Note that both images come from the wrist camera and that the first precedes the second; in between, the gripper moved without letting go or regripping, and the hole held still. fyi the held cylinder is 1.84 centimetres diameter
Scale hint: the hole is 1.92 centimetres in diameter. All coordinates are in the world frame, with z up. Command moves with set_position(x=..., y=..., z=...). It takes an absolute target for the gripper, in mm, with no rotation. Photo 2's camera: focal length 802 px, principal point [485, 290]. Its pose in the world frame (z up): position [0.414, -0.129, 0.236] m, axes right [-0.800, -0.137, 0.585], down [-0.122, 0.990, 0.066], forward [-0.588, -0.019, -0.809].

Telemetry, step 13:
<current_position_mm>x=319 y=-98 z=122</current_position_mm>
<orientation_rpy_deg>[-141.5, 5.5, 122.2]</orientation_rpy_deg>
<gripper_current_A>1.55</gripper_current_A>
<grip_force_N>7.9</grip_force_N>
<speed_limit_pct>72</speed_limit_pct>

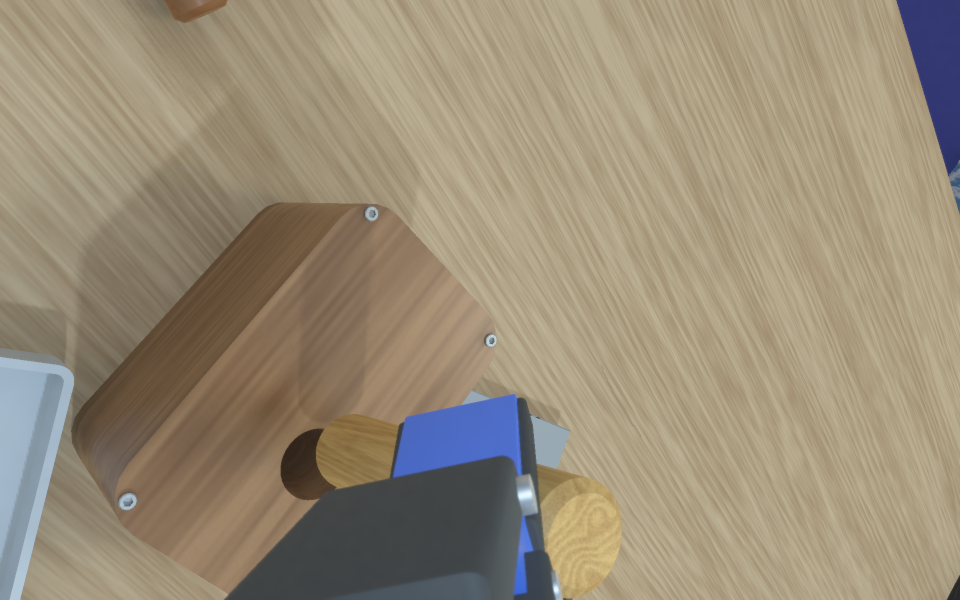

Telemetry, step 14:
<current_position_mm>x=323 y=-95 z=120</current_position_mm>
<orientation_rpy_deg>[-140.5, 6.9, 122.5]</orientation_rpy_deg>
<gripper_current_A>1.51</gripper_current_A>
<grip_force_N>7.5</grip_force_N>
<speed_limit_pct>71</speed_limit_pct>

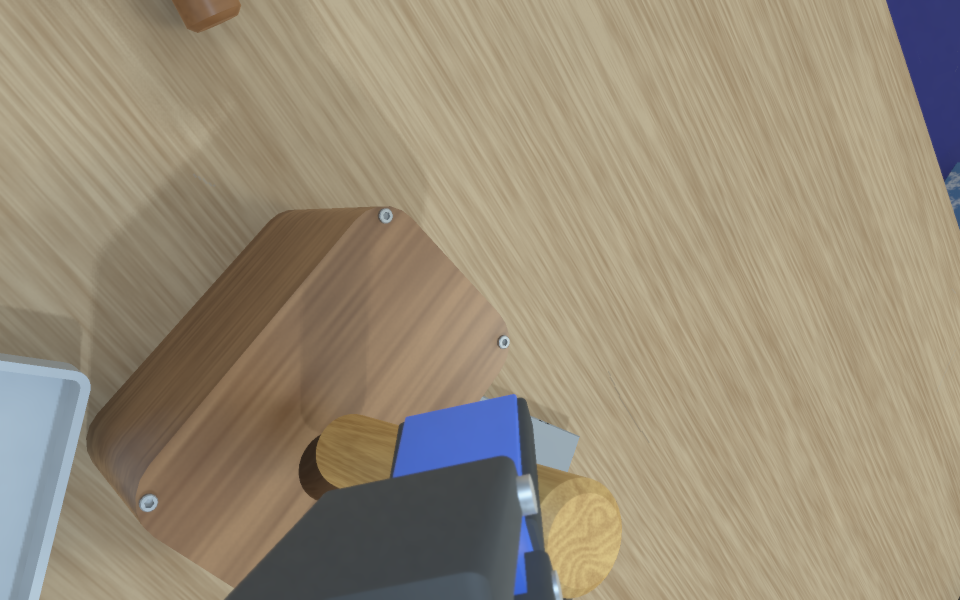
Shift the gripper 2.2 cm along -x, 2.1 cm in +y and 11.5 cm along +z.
set_position(x=301, y=-74, z=235)
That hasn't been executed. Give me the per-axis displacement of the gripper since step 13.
x=4 y=3 z=-2
